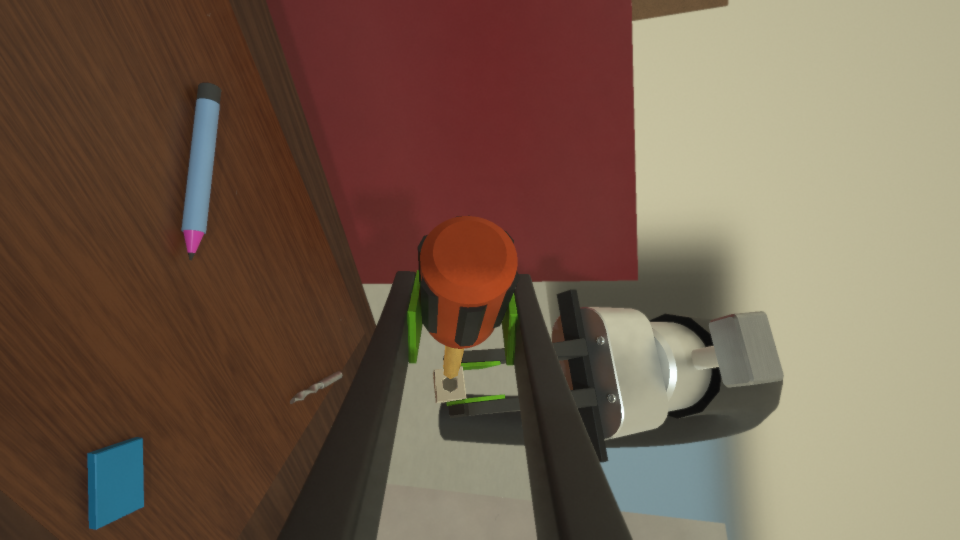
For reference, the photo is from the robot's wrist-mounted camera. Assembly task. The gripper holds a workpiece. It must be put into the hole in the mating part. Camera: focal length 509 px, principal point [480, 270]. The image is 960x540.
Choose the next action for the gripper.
Tilt the workpiece's back end 8.2 degrees down in the image, pivoting on its leading end. Twist it 9.1 degrees counterclockwise, as seen from its back end. Shift the workpiece 4.4 mm down in the image. Then slide it straight in.
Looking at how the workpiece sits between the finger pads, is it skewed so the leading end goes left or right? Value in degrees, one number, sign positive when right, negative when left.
-2.9
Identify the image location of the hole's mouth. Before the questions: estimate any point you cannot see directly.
[450, 383]
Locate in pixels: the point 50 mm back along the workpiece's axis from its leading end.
[456, 338]
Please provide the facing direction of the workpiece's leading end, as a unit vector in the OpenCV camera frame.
[-0.09, 0.41, 0.91]
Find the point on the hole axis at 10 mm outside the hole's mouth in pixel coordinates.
[451, 382]
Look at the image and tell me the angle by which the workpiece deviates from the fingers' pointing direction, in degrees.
49.0 degrees
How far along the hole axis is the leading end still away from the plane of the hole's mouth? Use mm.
Can't tell exactly from nearly end-on: roughly 7 to 33 mm. A side view would help.
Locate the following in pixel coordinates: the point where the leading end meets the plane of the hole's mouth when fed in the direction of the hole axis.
[449, 374]
